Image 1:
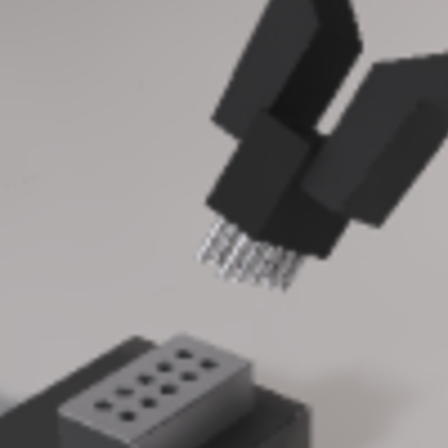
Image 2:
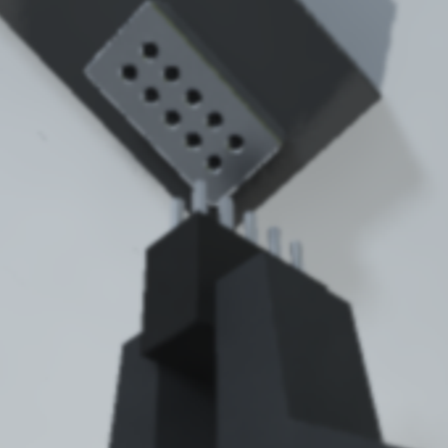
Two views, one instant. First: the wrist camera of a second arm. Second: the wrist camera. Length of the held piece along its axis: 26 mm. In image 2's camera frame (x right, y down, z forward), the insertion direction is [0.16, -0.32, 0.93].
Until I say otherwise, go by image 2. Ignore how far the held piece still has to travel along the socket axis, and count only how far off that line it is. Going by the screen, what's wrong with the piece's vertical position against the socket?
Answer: It's low
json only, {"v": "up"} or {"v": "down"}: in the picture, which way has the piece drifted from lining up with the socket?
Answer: {"v": "down"}
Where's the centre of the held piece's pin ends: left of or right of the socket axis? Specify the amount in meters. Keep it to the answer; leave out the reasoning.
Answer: right, 0.0116 m
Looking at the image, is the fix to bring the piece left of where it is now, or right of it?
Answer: The fix is to bring it left.
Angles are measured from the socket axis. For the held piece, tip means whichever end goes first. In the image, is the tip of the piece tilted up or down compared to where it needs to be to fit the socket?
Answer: up
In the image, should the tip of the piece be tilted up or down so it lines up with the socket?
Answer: down
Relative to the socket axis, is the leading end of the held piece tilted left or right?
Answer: left
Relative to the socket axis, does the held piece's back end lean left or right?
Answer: right
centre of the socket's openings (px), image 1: (157, 384)
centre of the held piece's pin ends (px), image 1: (241, 274)
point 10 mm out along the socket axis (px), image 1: (154, 331)
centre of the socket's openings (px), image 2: (182, 108)
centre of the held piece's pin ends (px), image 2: (238, 224)
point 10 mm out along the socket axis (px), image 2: (167, 116)
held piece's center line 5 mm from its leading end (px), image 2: (239, 249)
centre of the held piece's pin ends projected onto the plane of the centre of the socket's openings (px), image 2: (251, 203)
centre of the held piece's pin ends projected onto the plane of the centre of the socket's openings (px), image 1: (243, 342)
